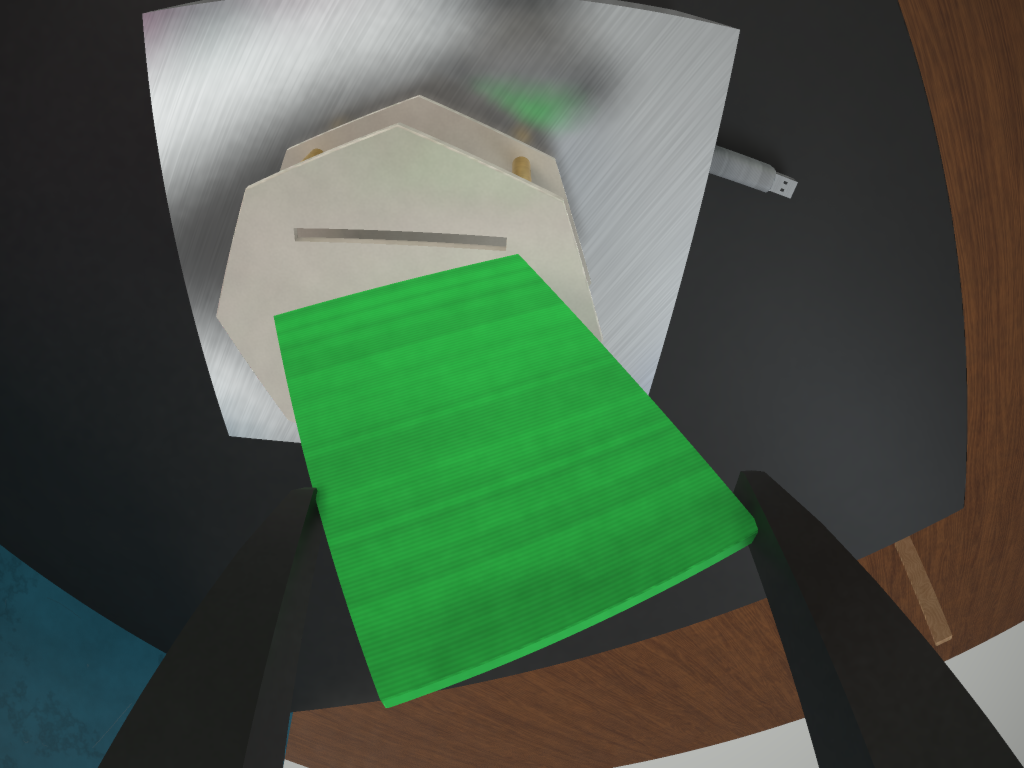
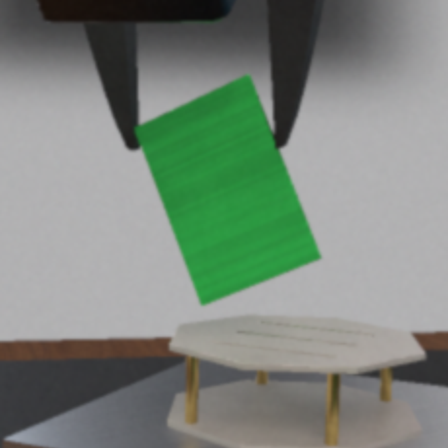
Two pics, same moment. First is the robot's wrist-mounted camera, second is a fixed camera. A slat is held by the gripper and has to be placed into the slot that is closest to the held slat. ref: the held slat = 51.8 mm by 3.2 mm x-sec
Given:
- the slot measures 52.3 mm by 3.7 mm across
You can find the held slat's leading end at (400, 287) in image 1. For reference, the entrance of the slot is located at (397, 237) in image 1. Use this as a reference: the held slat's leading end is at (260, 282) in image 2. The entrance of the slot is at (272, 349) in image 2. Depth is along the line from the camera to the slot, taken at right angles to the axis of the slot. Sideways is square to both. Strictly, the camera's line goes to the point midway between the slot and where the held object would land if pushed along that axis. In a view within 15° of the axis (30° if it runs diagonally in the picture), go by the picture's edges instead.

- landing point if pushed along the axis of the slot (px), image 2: (258, 348)
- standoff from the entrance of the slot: 26 mm
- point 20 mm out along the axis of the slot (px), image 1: (381, 279)
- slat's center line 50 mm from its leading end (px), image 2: (214, 162)
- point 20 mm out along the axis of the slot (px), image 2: (274, 298)
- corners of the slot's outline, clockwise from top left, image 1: (293, 228), (507, 237), (505, 251), (294, 241)
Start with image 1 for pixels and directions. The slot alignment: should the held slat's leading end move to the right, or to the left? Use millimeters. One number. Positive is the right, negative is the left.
-4
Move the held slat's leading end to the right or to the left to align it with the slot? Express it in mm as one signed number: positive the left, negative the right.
4
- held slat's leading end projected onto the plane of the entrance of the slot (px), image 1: (418, 233)
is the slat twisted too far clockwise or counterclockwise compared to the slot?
counterclockwise
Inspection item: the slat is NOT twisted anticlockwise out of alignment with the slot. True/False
False
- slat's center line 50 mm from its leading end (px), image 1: (502, 466)
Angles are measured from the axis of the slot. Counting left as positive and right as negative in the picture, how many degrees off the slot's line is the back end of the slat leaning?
-23.9°
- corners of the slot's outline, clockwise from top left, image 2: (209, 342), (213, 341), (338, 356), (335, 358)
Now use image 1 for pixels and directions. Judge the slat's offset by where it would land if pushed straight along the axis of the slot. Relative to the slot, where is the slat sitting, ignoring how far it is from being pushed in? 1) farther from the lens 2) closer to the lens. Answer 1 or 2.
2
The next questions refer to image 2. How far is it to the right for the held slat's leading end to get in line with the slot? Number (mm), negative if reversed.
5
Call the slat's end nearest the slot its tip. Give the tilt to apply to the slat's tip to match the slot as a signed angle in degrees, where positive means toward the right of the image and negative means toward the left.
-23.0°
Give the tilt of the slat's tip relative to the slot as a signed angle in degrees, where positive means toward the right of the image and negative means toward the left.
+23.0°
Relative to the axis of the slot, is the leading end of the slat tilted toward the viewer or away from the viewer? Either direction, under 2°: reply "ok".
toward
